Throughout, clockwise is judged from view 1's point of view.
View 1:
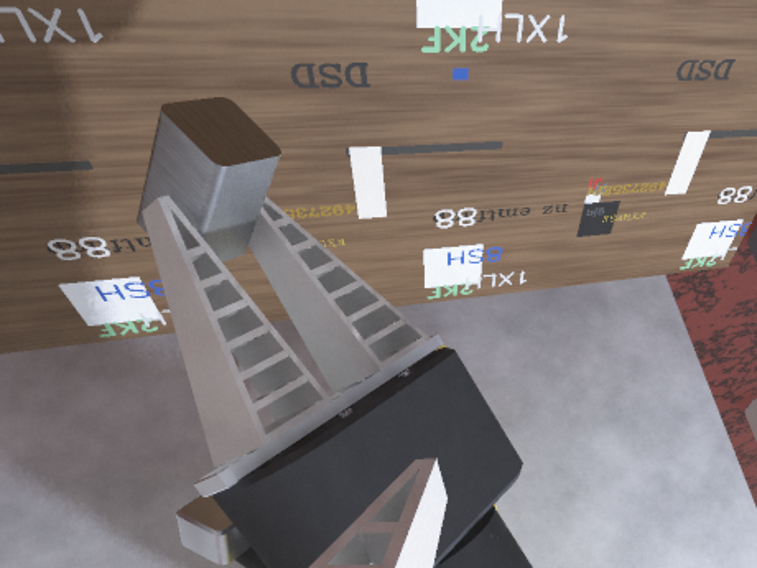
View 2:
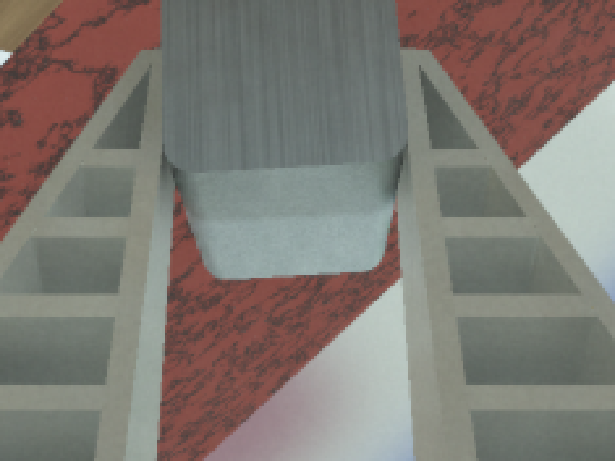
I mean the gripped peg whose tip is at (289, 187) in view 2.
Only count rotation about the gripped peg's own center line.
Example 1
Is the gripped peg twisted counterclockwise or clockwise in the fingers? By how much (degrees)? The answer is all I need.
clockwise, 3.0°
